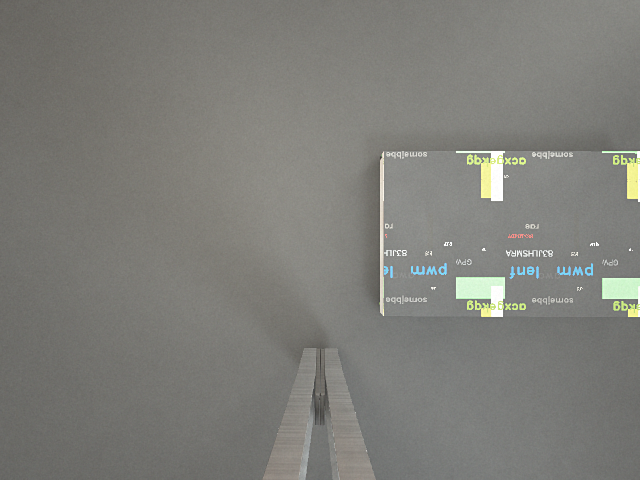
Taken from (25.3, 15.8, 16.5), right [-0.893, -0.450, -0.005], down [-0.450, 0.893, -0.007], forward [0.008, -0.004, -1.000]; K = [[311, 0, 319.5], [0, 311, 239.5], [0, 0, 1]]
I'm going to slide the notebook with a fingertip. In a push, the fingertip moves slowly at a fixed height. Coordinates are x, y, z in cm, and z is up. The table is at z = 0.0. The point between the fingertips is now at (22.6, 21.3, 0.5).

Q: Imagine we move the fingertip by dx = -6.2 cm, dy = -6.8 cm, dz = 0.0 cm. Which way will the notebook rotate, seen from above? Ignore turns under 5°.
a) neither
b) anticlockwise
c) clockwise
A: a
